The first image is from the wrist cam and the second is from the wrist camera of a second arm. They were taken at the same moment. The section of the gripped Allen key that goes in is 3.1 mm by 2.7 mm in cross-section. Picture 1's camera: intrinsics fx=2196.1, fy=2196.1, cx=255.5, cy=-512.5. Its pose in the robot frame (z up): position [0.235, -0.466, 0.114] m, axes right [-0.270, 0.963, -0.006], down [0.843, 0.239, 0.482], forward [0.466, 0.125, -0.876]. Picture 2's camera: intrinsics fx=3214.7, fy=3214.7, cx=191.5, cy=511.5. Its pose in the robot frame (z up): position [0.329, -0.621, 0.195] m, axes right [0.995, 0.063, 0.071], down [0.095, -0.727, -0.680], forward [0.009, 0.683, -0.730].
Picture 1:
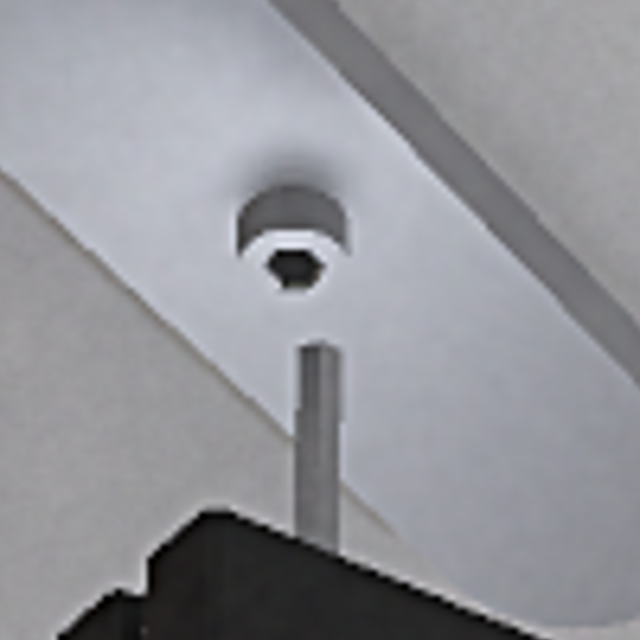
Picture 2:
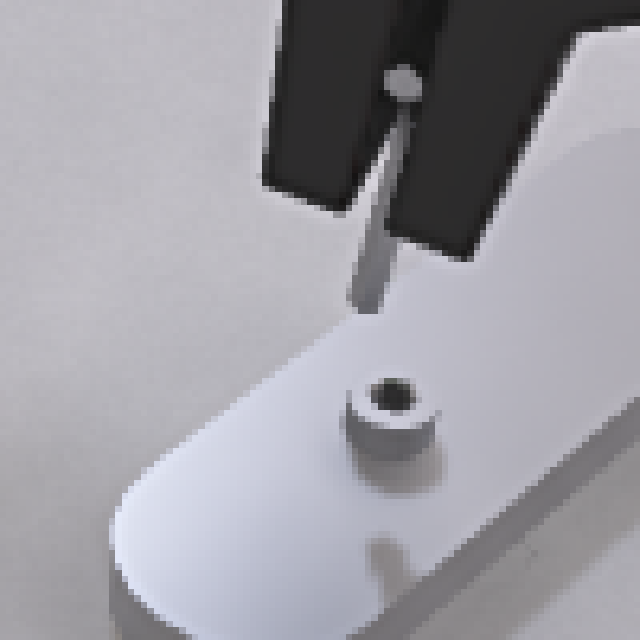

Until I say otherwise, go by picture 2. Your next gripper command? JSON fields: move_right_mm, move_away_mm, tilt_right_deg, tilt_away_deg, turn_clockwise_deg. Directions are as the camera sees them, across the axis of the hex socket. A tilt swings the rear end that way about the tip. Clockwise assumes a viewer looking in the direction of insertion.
{"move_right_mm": 3.5, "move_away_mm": -0.3, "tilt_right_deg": -5, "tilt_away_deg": 0, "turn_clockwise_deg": 21}
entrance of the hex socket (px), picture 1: (292, 270)
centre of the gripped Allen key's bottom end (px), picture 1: (319, 353)
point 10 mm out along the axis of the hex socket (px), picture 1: (294, 396)
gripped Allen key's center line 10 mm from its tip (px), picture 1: (316, 502)
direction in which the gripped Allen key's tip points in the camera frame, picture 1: [0.04, -0.55, 0.83]
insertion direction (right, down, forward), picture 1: [0.01, -0.48, 0.88]
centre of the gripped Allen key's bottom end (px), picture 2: (364, 302)
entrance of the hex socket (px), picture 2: (393, 395)
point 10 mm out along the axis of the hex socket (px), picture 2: (408, 306)
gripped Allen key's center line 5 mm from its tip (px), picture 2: (376, 258)
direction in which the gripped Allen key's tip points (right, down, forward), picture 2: [-0.16, 0.66, 0.74]
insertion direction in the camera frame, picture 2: [-0.07, 0.68, 0.73]
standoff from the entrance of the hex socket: 9.4 mm
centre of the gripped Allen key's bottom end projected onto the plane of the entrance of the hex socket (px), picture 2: (351, 385)
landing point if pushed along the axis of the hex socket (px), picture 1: (316, 236)
